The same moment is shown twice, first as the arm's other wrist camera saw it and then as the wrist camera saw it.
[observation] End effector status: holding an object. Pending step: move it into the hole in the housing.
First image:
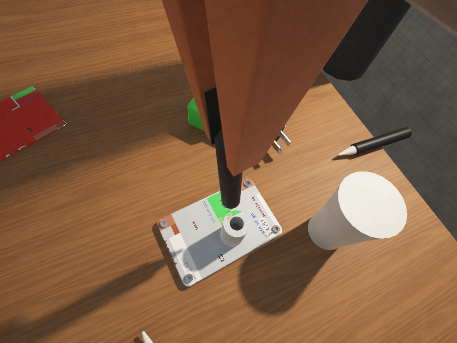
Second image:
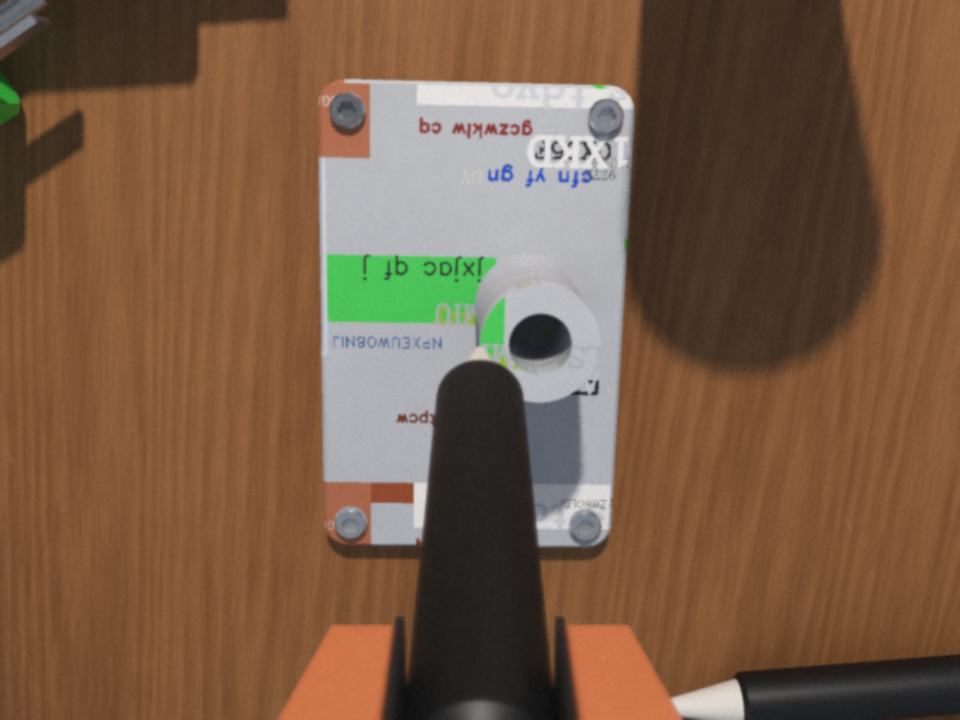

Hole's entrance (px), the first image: (236, 223)
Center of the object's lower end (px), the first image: (230, 208)
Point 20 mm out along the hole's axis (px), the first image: (240, 214)
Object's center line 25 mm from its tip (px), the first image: (230, 196)
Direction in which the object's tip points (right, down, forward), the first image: [0.00, 0.43, 0.90]
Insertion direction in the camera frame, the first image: [-0.11, 0.45, 0.89]
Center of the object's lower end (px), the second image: (479, 352)
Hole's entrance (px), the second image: (540, 344)
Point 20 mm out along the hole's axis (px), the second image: (552, 376)
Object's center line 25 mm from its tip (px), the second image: (479, 415)
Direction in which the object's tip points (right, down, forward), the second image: [0.00, -0.35, 0.94]
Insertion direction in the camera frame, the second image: [-0.03, -0.24, 0.97]
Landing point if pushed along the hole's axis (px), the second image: (478, 343)
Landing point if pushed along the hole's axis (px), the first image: (230, 211)
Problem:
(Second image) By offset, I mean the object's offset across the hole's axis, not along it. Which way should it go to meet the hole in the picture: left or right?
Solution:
Right
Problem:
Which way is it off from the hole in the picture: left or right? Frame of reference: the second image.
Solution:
Left
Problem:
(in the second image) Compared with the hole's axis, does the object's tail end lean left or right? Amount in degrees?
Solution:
2° left
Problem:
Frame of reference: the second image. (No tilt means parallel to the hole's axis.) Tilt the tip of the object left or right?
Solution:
Left
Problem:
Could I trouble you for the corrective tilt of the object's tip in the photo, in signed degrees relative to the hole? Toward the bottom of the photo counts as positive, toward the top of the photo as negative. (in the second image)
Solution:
+6°
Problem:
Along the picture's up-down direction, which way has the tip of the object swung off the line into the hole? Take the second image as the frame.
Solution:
Upward
